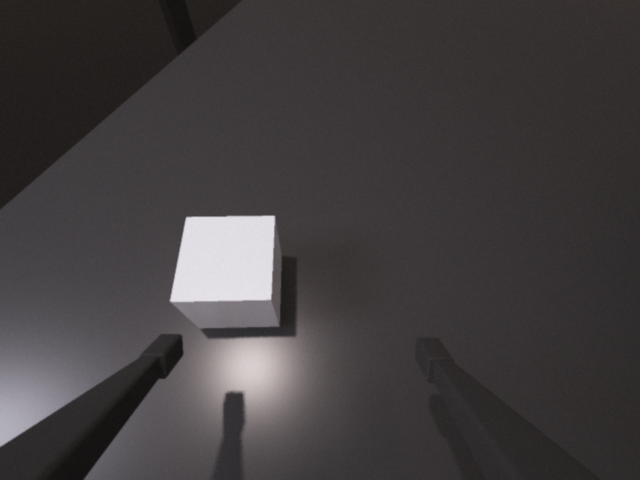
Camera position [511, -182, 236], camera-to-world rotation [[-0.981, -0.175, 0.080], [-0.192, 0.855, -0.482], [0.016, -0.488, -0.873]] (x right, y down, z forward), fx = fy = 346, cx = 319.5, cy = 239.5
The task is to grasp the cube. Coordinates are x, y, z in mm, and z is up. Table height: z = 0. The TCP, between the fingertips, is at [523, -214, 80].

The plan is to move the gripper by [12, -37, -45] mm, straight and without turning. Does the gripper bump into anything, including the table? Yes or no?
Yes

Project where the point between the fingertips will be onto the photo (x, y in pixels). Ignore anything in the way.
[296, 297]

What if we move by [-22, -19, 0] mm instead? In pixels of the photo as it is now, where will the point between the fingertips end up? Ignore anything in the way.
[354, 313]

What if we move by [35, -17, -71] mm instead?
[256, 333]

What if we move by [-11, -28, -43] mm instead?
[331, 318]

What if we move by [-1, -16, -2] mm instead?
[308, 314]
